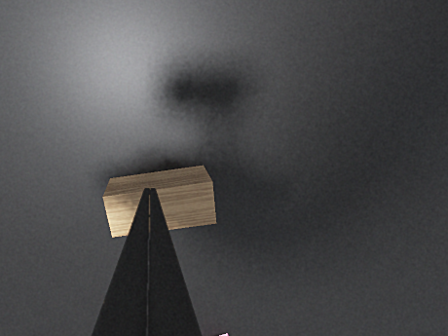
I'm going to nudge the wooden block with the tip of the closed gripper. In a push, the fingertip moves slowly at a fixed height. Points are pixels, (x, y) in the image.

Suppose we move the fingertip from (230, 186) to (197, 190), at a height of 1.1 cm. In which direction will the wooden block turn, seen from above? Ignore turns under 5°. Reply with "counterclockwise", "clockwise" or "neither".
neither
